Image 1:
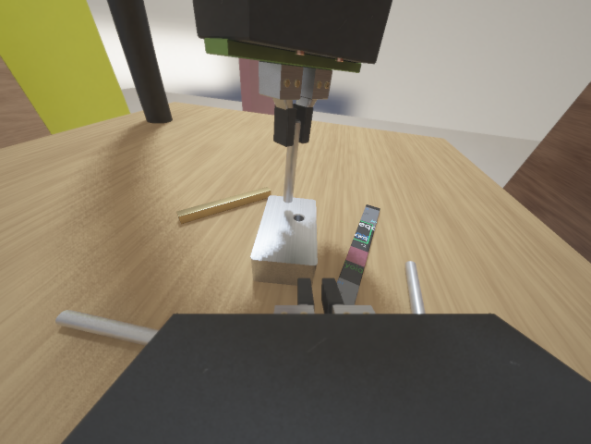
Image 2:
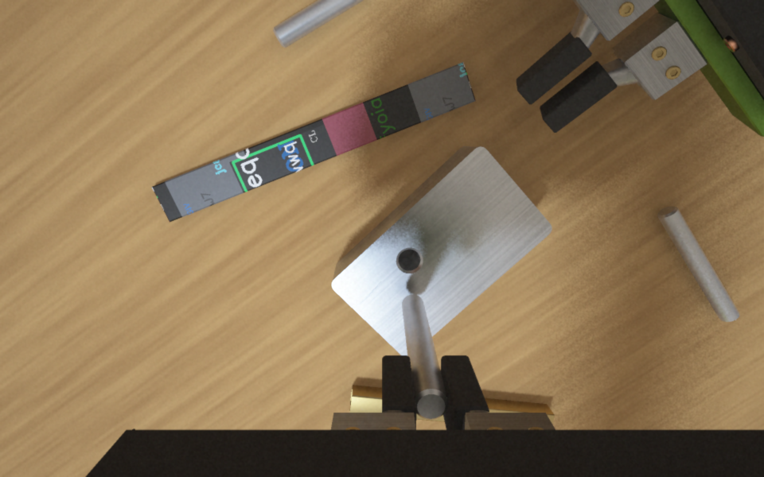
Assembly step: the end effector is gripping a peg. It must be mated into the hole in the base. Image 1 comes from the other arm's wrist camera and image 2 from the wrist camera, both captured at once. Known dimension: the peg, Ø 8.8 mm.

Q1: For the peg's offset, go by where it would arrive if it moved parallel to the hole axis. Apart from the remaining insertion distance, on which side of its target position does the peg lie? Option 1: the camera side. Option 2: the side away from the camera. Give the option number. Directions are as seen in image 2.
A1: 2
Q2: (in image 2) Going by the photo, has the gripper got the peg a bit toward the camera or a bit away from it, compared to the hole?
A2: A bit away from the camera, 14.6 mm.
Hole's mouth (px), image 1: [298, 217]
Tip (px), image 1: [287, 201]
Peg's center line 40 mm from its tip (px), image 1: [291, 157]
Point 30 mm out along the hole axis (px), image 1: [302, 188]
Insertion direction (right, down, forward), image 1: [-0.08, 0.77, 0.64]
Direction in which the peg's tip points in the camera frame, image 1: [-0.10, 0.79, 0.60]
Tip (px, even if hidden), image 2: [412, 303]
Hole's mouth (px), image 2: [409, 260]
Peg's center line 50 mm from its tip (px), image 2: [424, 369]
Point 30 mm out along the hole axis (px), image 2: [419, 283]
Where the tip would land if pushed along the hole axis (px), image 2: [410, 295]
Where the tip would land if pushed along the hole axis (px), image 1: [287, 209]
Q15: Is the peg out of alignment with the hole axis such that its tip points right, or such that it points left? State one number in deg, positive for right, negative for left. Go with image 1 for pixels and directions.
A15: -1
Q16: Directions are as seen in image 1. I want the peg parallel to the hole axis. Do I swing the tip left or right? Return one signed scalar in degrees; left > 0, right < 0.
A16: -1
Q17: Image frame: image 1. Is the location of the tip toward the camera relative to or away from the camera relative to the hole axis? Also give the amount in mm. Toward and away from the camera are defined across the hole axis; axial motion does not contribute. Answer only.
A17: Away, 10.4 mm
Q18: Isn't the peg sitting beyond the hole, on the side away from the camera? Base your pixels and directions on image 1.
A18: Yes
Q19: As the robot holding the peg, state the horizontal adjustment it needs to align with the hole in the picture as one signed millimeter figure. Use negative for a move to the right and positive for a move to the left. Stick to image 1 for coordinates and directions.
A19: -11.3 mm
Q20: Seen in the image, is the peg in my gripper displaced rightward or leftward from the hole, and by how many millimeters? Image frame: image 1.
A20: Leftward, 11.3 mm
